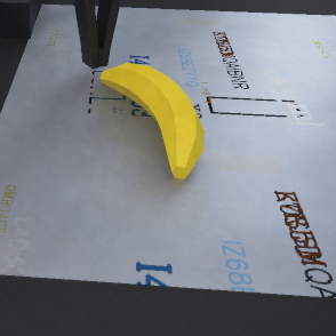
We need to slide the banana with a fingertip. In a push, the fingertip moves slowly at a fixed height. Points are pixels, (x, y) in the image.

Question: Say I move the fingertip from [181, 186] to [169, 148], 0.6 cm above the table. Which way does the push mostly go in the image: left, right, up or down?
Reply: up

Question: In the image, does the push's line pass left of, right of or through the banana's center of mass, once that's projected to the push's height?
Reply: Through it

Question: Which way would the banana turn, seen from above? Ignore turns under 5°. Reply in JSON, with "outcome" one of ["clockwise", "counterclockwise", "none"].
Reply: {"outcome": "none"}
